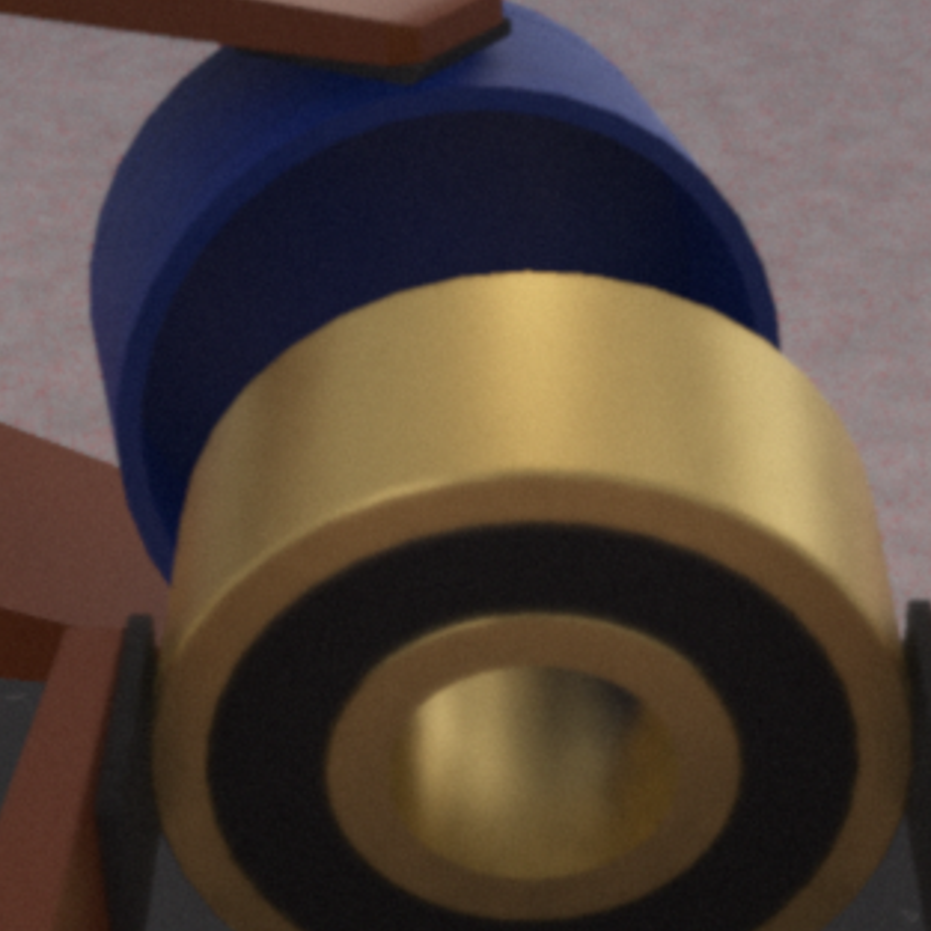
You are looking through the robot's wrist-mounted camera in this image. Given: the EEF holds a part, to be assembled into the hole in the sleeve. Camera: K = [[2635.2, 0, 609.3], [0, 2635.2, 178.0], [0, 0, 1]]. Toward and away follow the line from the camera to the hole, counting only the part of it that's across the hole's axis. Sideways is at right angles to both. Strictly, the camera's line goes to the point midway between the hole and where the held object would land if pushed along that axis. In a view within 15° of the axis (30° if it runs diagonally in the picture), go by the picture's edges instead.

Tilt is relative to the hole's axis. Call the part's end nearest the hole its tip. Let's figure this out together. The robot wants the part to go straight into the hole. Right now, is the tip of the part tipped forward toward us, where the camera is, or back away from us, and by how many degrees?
Forward toward us, 5 degrees.
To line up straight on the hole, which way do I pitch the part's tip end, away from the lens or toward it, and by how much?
Away from the lens, 5°
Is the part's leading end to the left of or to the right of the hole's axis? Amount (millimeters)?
0 mm
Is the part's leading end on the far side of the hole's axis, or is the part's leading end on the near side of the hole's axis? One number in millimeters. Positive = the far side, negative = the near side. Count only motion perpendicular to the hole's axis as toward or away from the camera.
0
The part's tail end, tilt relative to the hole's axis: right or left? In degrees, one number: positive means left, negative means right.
16
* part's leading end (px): (530, 561)
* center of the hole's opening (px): (459, 407)
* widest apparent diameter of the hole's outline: 631 px
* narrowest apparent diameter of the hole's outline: 552 px
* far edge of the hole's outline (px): (572, 645)
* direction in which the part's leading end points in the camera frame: [-0.03, -0.53, 0.85]
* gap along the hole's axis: 23 mm
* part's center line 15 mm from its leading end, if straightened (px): (591, 688)
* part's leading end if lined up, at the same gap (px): (534, 565)
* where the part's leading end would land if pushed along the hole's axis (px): (455, 403)
